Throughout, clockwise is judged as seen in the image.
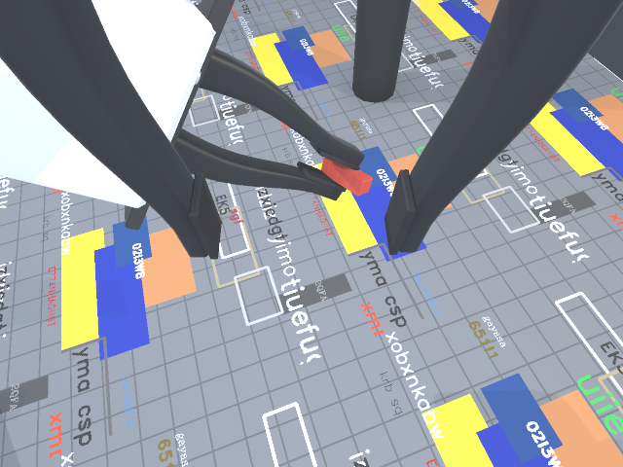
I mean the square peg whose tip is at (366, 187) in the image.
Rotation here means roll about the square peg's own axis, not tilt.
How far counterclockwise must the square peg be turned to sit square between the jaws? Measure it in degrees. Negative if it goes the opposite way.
-19
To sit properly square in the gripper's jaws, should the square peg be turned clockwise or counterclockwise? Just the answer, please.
clockwise
